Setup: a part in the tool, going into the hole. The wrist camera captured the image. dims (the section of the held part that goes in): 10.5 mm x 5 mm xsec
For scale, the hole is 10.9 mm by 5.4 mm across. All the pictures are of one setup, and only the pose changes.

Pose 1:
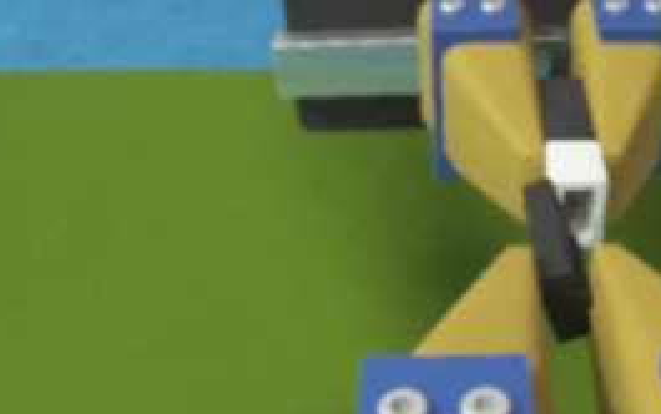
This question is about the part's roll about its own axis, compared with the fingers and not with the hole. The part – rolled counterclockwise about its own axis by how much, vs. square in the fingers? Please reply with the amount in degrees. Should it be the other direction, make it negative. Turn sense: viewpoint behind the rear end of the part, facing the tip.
20
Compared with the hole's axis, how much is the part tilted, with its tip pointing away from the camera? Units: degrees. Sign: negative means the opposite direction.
3
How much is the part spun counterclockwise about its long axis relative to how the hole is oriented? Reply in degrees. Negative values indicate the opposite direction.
19
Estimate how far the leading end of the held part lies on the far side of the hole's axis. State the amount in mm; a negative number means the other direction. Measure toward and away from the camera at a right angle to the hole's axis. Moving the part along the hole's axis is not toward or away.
-6.5

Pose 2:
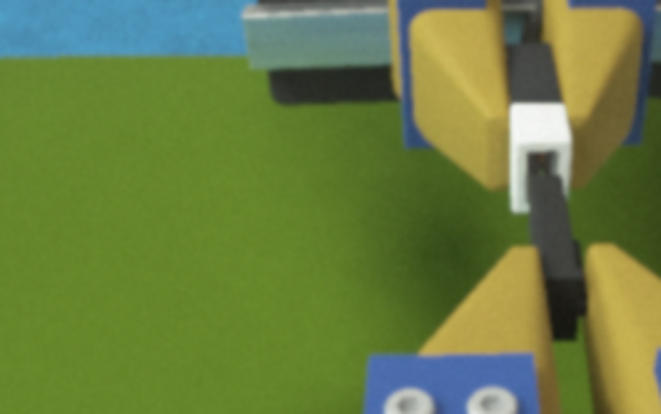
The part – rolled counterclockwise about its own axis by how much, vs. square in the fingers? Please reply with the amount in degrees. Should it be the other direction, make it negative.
0
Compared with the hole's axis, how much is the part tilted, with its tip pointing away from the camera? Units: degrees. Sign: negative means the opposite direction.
0
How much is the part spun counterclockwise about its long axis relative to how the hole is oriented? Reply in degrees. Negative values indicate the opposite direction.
0
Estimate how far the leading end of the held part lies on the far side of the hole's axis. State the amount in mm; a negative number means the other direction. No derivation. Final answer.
0.0

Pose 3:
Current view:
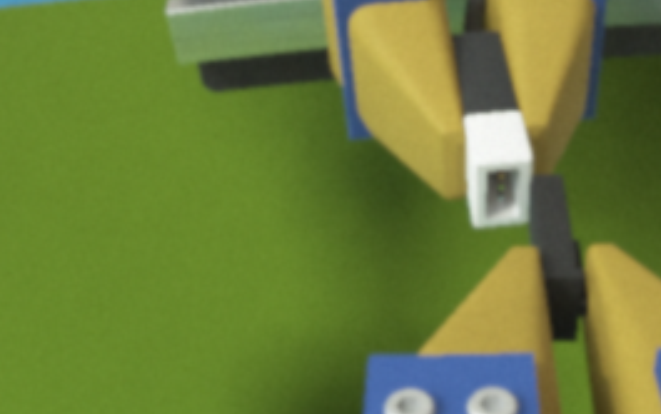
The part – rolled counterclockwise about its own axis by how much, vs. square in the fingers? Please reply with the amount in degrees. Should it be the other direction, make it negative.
0
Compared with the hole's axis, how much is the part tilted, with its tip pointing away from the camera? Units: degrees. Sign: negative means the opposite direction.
10
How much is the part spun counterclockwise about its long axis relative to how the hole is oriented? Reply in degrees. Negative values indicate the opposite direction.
0
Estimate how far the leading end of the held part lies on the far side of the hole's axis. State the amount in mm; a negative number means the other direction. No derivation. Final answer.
2.2

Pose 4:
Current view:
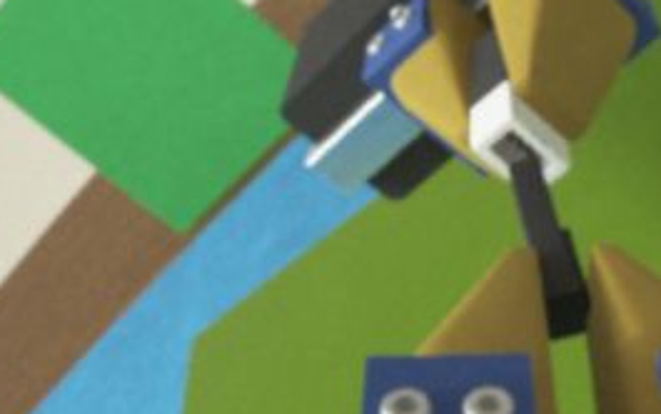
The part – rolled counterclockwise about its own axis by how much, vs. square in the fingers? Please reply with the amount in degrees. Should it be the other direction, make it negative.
9
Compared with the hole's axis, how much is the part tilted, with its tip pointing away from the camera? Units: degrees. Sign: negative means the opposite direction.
-15
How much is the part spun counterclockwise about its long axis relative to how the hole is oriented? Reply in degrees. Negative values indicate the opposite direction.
-34
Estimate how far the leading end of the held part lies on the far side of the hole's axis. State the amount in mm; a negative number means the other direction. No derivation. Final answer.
-1.5

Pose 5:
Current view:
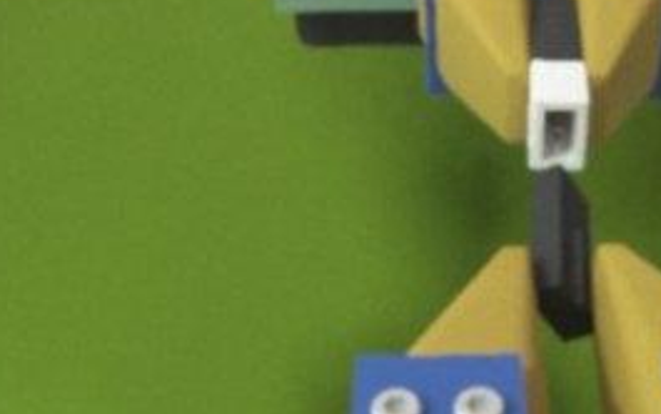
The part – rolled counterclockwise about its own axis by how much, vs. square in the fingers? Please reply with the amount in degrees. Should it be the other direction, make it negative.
30
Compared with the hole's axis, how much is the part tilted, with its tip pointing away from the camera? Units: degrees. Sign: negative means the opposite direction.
-2
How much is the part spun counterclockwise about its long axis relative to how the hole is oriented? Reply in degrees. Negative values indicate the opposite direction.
30
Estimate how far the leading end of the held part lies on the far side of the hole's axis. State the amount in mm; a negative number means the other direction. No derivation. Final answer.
1.8

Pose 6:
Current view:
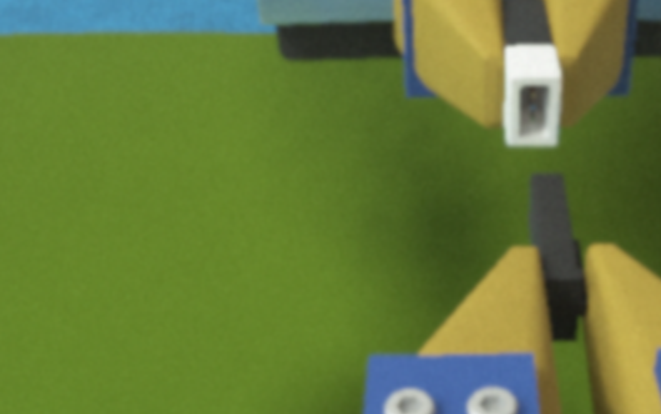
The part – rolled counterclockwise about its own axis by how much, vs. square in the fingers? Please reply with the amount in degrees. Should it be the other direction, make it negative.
0
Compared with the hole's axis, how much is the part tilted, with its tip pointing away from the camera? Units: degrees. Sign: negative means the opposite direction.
-1
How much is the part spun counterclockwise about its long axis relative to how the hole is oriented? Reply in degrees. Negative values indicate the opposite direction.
0
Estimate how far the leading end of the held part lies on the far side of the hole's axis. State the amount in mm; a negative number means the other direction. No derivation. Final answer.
2.5

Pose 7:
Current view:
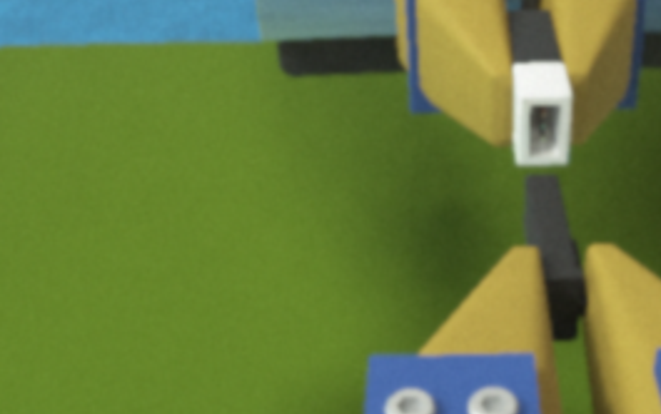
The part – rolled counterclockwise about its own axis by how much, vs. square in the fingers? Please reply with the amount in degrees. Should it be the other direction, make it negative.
0
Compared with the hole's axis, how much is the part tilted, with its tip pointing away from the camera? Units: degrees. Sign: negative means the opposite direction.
0
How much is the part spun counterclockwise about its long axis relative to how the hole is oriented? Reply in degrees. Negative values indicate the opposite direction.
0
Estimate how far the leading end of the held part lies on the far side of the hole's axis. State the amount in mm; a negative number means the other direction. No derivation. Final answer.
0.8

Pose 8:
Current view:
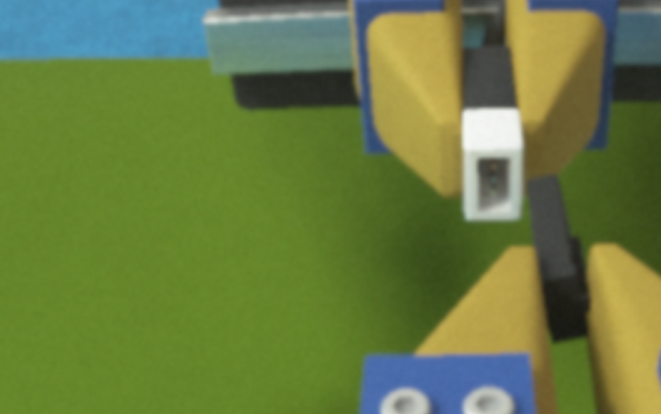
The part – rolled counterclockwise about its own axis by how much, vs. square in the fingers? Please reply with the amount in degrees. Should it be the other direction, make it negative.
14
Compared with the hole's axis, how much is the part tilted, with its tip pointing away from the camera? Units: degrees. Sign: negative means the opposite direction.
1
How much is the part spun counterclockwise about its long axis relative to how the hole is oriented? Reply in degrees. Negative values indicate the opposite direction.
14
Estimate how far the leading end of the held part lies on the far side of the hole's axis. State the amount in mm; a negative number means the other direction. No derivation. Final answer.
2.0
